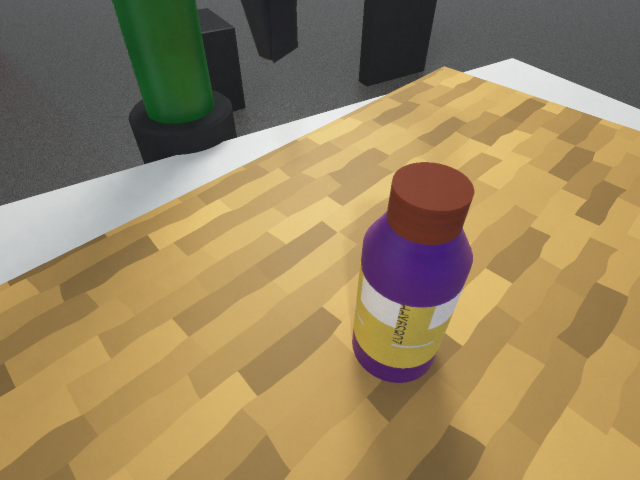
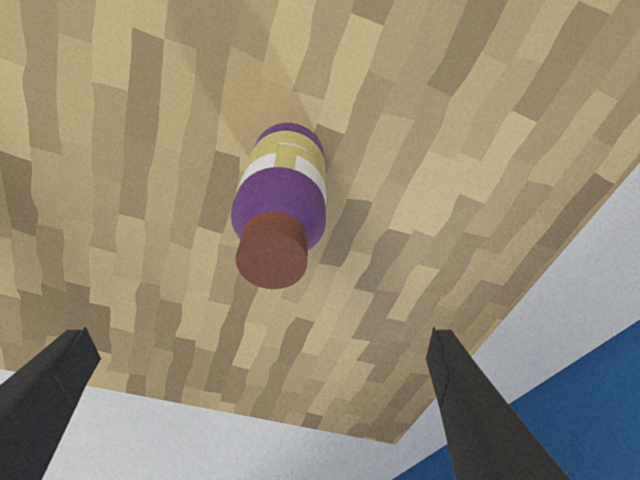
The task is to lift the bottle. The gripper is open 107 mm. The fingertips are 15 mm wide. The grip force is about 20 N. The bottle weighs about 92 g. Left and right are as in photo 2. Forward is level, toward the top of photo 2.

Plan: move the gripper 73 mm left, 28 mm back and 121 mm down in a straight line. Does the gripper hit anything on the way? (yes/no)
yes
